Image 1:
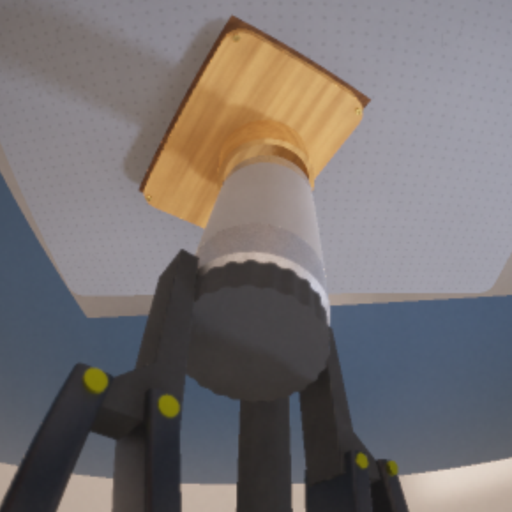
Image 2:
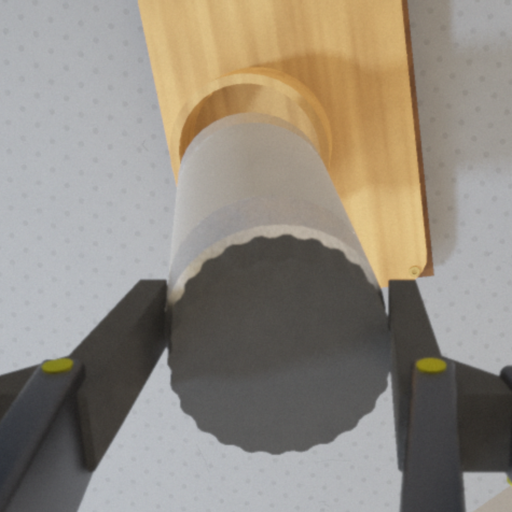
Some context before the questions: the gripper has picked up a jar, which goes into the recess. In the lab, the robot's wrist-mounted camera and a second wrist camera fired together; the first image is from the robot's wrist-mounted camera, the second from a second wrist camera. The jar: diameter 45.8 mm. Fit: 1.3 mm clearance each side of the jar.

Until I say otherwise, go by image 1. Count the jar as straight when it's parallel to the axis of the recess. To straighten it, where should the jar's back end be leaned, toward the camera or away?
It should be leaned away from the camera.
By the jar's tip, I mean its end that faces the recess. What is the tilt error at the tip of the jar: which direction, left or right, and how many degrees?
Right, 4°
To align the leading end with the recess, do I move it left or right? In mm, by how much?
0 mm
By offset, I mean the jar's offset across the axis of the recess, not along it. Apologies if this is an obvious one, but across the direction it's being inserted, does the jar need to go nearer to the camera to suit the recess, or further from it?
further
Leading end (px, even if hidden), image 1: (266, 197)
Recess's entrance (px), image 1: (266, 182)
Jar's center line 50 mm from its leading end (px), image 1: (261, 244)
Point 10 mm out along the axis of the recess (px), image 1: (266, 192)
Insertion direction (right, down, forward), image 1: [-0.03, -0.73, 0.68]
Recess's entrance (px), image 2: (249, 155)
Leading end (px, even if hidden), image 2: (252, 183)
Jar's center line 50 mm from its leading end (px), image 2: (263, 243)
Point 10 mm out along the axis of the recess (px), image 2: (245, 161)
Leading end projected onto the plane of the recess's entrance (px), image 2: (261, 167)
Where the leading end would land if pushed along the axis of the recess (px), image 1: (265, 173)
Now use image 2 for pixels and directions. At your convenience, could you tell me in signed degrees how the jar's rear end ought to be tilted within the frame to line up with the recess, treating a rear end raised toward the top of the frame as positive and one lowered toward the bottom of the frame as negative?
+6°
